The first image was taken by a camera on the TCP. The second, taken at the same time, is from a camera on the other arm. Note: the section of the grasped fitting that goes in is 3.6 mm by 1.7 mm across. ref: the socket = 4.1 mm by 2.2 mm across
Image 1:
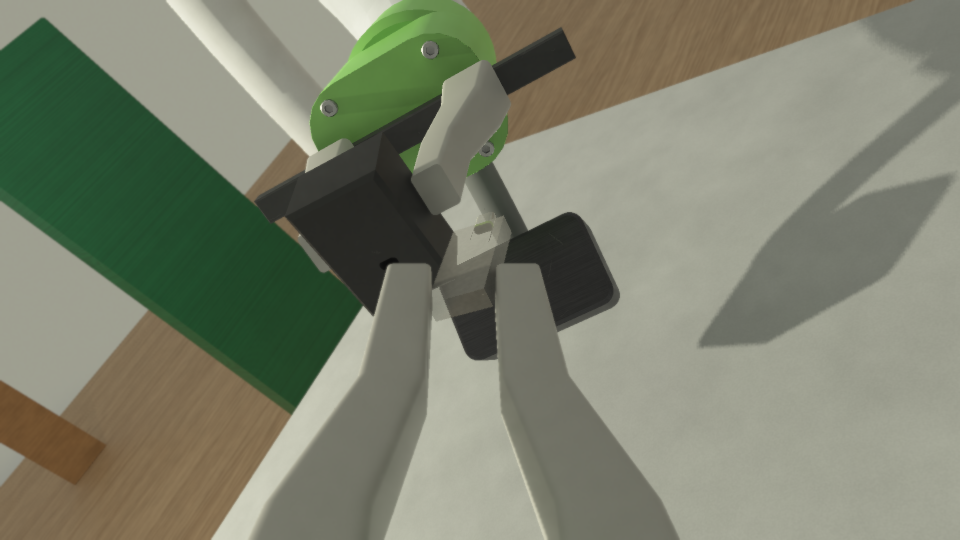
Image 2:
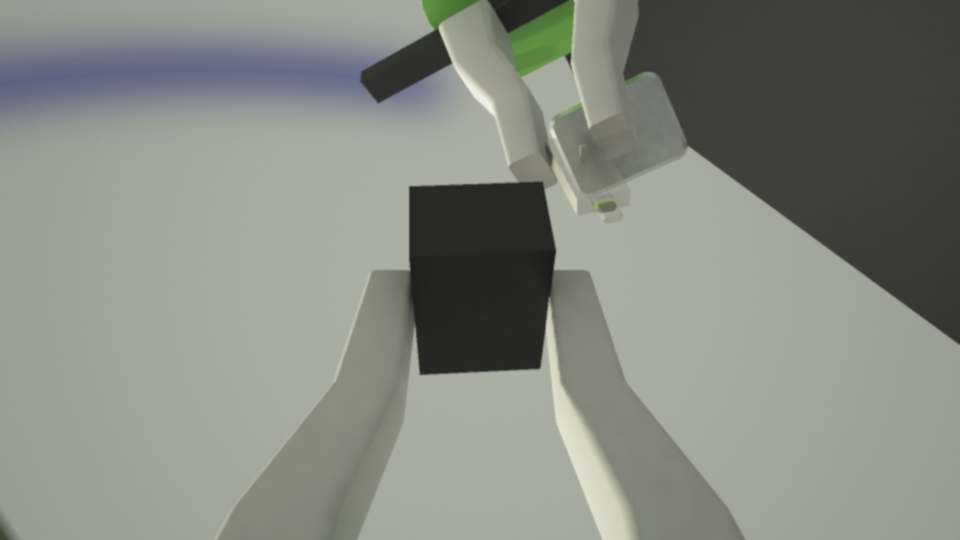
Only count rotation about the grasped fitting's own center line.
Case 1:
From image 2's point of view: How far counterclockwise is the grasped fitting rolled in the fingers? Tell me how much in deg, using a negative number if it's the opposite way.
-25
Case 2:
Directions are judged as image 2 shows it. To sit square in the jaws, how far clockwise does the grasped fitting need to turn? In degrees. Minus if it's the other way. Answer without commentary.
-25
